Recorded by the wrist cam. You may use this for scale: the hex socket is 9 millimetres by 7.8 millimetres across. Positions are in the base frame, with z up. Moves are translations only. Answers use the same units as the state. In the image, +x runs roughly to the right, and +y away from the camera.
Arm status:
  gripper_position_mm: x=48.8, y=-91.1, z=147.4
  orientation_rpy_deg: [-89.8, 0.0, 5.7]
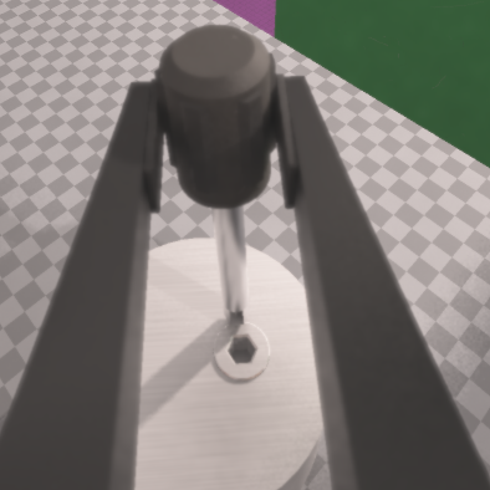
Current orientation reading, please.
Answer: [-89.8, 0.0, 5.7]
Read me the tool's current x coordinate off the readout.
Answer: 48.8
